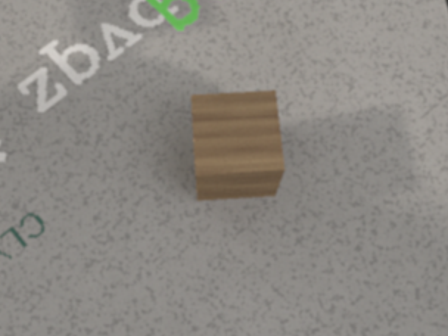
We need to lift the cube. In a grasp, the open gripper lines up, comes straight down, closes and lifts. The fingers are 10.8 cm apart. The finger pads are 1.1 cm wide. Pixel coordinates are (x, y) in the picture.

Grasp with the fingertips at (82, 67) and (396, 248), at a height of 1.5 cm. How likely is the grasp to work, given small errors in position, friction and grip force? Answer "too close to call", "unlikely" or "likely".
likely
